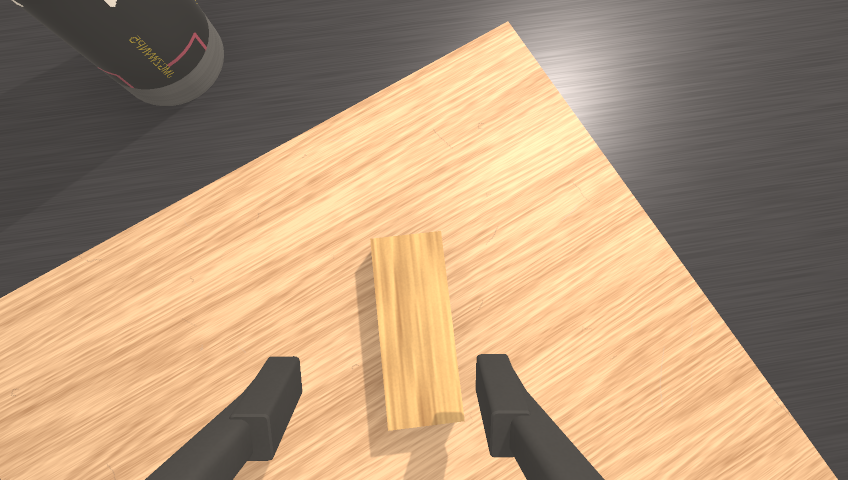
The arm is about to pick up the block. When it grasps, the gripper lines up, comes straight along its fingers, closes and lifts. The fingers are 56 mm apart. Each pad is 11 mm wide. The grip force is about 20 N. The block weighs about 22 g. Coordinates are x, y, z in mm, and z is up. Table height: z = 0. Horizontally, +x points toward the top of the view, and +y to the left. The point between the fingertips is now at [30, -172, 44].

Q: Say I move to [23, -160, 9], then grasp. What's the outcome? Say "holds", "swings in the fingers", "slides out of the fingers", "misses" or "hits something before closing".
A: hits something before closing
